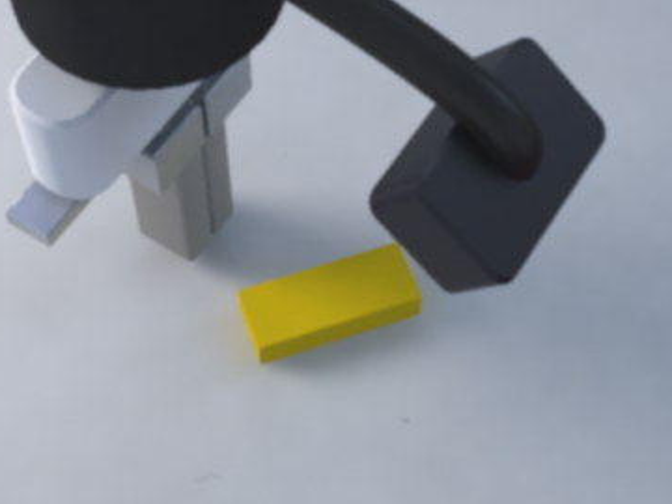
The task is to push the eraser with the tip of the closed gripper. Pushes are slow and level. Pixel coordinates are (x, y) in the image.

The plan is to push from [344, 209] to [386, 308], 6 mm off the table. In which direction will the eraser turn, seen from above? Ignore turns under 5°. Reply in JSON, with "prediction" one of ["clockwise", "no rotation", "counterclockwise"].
{"prediction": "clockwise"}
